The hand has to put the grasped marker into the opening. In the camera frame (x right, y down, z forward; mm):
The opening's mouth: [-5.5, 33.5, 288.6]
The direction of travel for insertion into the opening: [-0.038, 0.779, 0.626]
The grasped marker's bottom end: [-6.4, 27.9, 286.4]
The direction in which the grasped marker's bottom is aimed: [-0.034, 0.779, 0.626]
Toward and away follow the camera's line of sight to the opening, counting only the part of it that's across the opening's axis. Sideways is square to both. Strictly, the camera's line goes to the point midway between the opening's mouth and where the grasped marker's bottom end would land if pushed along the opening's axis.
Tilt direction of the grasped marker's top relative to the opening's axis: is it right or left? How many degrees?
0 degrees
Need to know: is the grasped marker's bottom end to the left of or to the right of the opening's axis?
left
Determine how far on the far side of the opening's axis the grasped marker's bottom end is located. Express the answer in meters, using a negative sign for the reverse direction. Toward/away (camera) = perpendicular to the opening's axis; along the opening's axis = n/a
+0.0018
